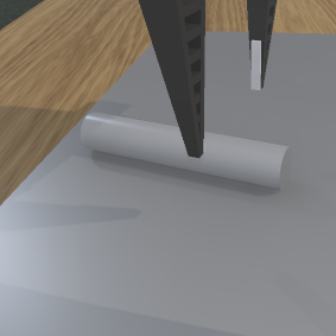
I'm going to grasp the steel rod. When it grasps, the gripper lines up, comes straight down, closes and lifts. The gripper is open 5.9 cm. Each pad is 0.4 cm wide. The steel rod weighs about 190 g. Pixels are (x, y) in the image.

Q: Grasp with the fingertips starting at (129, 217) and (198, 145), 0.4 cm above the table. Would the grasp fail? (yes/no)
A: no
